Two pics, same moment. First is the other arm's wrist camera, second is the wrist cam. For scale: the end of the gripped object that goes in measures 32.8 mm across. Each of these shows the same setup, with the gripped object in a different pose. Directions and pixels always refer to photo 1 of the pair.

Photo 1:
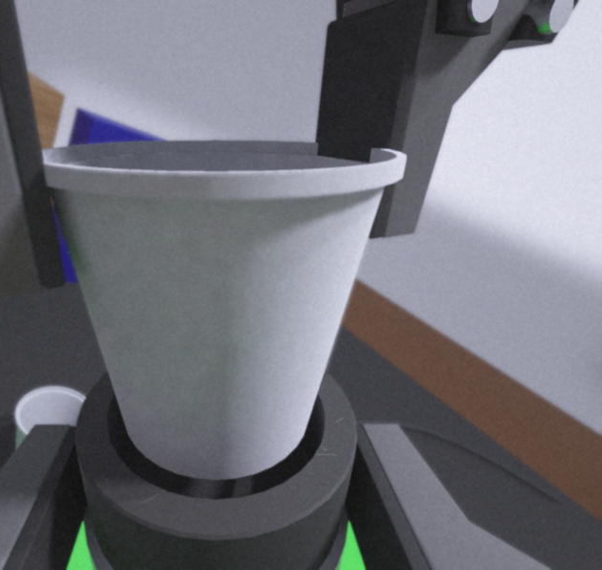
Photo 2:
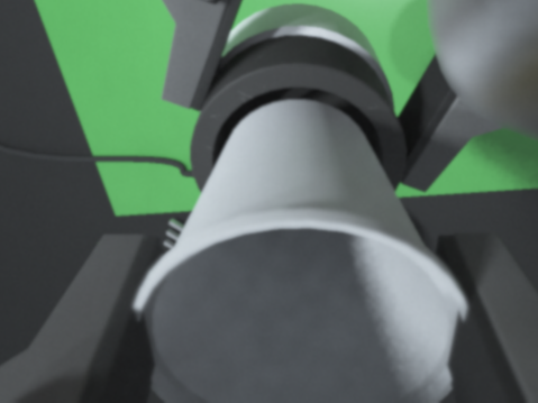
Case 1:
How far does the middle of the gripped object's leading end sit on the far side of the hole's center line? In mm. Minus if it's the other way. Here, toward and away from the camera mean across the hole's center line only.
0
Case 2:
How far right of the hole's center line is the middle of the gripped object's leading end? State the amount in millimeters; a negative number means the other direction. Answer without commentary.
0

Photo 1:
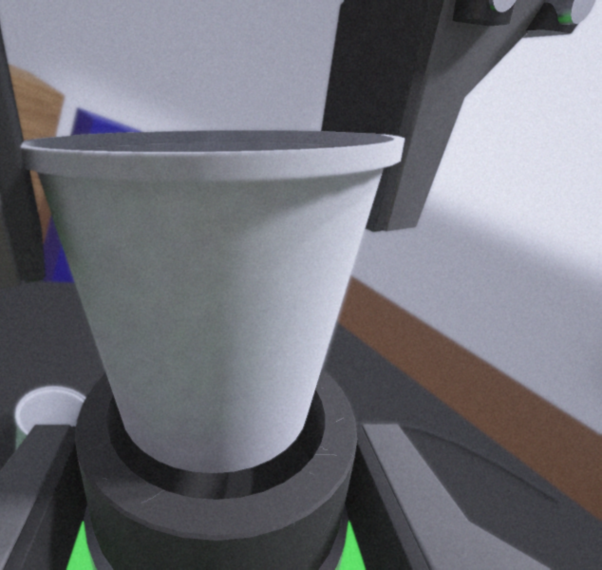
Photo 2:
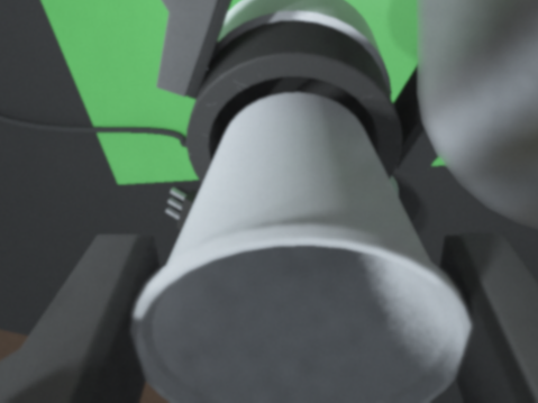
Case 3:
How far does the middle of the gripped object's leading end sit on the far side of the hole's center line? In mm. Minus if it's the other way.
0
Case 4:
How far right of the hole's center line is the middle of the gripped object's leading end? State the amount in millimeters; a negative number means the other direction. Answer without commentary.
0

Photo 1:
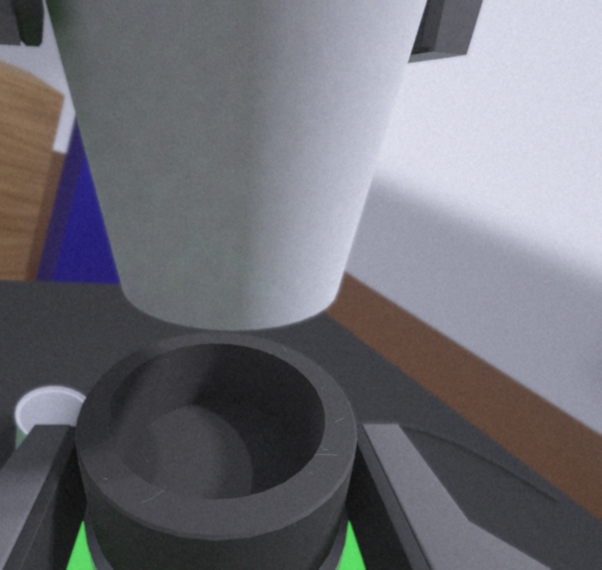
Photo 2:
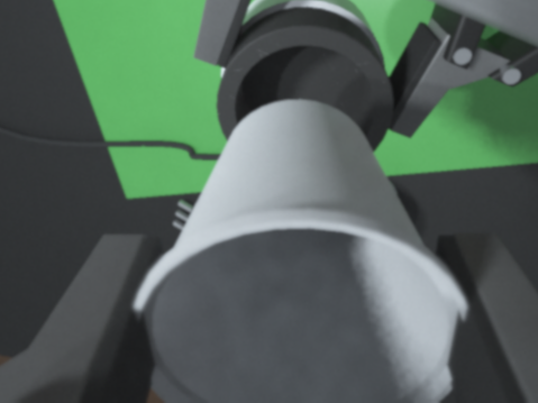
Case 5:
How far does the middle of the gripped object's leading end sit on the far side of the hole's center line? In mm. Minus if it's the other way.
1
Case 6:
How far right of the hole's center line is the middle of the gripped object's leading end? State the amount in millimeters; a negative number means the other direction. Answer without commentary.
2

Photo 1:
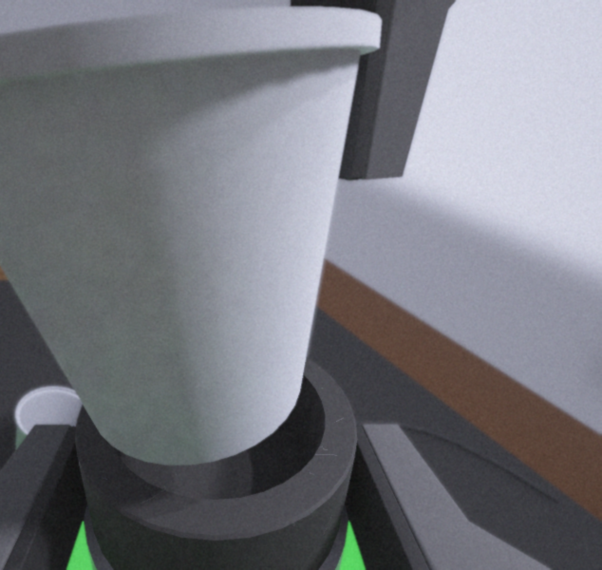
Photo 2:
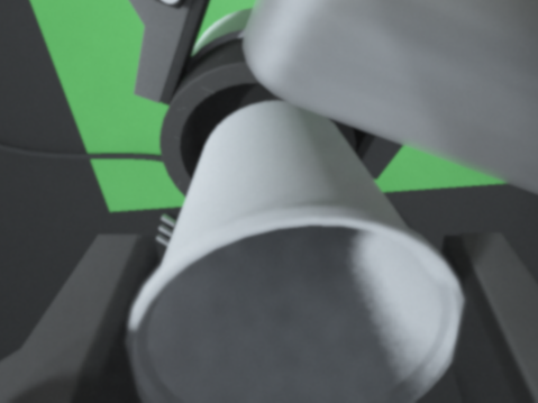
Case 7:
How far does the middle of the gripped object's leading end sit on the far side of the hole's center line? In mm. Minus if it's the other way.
-5
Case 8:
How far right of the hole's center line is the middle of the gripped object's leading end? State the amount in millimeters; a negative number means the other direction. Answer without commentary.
-3

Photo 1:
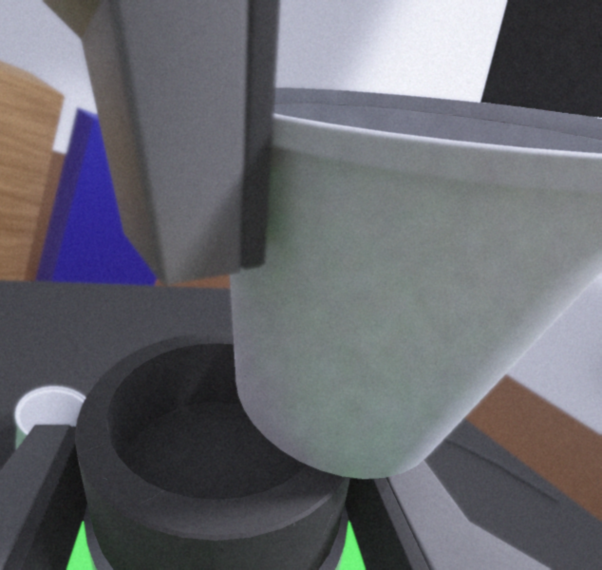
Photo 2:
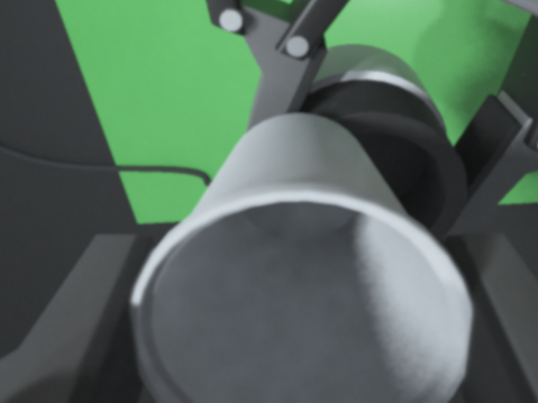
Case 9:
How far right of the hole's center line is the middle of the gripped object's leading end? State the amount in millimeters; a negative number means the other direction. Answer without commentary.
20

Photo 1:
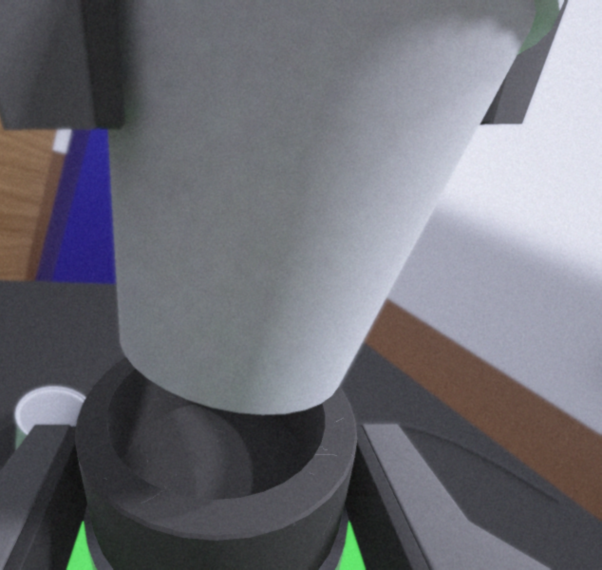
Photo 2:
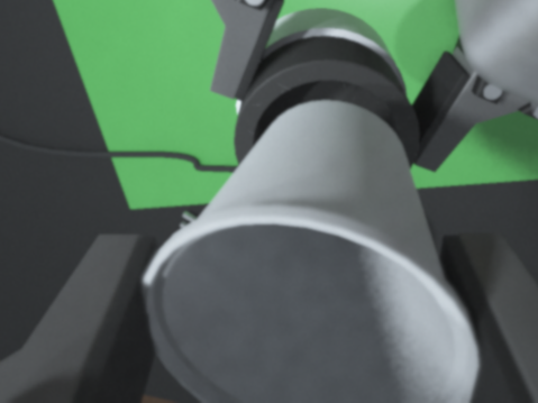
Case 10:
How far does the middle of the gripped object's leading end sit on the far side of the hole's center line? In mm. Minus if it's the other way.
-5
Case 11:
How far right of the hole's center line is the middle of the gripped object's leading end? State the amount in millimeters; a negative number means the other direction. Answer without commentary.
2
